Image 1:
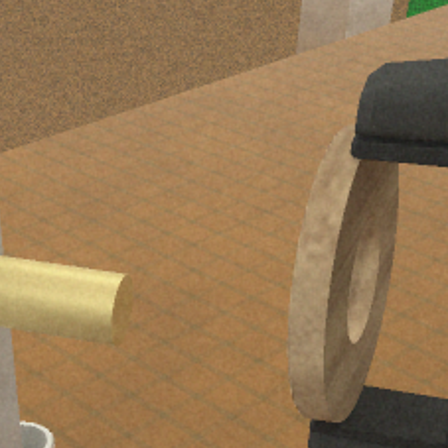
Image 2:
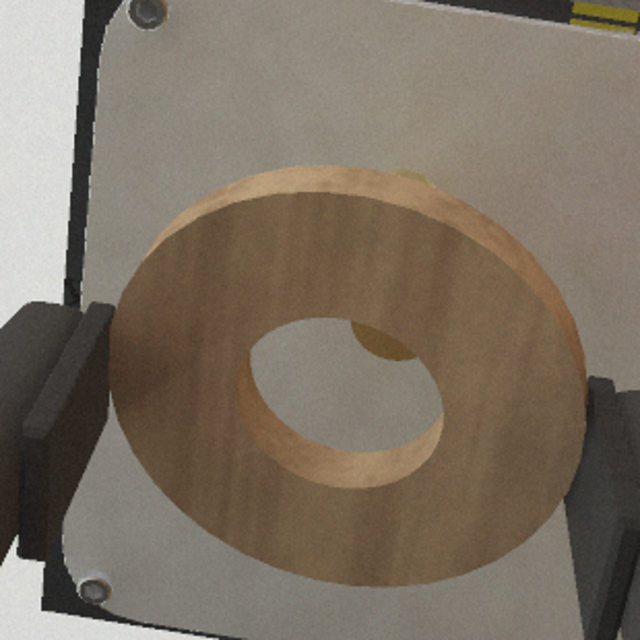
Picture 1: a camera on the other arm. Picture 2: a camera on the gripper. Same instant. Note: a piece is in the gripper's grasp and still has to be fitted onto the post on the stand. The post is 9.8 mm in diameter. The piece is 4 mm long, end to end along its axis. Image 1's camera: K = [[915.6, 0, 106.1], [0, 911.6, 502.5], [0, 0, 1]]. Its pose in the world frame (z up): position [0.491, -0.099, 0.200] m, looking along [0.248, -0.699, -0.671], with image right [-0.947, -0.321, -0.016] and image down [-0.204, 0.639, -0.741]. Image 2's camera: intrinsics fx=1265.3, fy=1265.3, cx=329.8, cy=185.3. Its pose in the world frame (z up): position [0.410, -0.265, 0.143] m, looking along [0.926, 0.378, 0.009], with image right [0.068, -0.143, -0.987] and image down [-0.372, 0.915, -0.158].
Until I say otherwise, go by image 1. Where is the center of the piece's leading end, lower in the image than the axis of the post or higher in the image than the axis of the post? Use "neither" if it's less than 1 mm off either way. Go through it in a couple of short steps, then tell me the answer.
Leading end at (330, 277), post at (122, 310)
Gap along the axis ≈ 26.4 mm
Pushed straight on, it lands at (140, 250)
Its miss has a component of 61.9 px toward the top of the picture
Scale that way ≈ 7.38 px/mm
Offset = 61.9 / 7.38 = 8.4 mm
Final answer: higher

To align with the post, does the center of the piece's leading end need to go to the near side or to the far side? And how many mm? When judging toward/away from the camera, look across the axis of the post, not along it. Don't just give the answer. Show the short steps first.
Image 1: leading end at (330, 277), post at (122, 310)
Image 2: leading end at (348, 372), post at (398, 318)
Let g be the gap along the axis, d the offset away from image 1's camera, and s the offset downward in image 1
s ≈ -8.4 mm
In image 1 it looks 26.6 mm out along the axis: 0.96 g + 0.27 d + 0.01 s = 26.6
In image 2 it looks 4.5 mm out along the axis: 0.47 g - 0.71 d + 0.53 s = 4.5
Solving: g = 26.4 mm, d = 4.9 mm
Final answer: near side, 4.9 mm

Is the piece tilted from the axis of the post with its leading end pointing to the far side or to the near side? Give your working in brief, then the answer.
If it were straight, the piece would be seen about 86° from end-on
It's seen about 77° from end-on
Its rear end leans 86 - 77 = 9° to the near side, so its leading end points to the far side
Final answer: far side

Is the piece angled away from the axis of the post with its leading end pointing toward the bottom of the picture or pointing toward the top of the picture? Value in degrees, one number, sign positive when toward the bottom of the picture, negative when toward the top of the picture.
+2
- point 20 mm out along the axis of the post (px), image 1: (266, 333)
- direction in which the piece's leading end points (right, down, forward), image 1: [-0.89, -0.19, 0.41]
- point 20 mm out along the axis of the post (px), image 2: (393, 425)
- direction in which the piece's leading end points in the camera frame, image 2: [0.20, -0.46, 0.86]
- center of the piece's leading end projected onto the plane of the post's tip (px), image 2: (363, 238)

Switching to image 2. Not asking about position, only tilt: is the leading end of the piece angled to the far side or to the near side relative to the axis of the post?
near side

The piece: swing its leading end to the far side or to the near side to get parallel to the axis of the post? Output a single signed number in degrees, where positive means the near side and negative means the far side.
-7
